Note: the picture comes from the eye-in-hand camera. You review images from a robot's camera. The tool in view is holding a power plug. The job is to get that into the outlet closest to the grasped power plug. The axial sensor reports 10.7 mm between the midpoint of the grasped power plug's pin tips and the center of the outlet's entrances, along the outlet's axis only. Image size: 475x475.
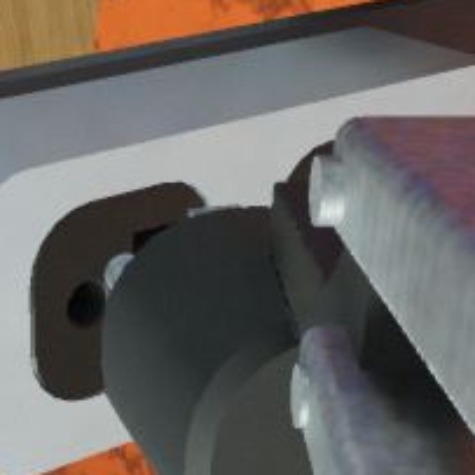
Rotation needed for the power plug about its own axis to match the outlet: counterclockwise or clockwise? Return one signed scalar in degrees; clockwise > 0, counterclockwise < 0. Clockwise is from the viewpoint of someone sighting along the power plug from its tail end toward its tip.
0
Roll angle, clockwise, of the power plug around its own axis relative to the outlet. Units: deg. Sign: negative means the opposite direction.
0
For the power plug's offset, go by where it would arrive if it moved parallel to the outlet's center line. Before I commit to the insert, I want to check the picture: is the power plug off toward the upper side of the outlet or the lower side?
It's off toward the upper side in the picture.
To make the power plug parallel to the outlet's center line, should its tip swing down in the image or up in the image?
down
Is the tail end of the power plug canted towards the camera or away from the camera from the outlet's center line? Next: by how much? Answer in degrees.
towards, 16°
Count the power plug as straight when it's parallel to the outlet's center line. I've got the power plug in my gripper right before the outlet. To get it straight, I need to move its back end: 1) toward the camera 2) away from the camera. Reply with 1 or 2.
2
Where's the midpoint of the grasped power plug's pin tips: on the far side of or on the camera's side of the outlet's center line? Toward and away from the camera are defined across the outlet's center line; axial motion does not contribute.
camera's side
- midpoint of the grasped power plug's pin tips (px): [169, 265]
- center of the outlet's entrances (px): [125, 293]
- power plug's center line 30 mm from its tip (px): [268, 377]
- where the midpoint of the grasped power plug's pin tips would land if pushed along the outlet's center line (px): [114, 238]
